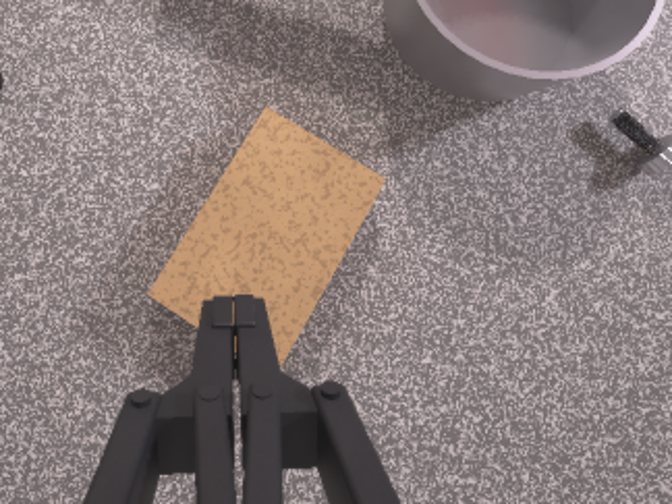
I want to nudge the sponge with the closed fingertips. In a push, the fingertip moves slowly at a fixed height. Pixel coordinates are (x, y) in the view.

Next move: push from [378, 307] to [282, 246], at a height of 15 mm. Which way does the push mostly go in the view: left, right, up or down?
left

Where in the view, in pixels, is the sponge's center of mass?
[268, 236]

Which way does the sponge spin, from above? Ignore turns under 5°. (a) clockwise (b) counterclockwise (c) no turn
c
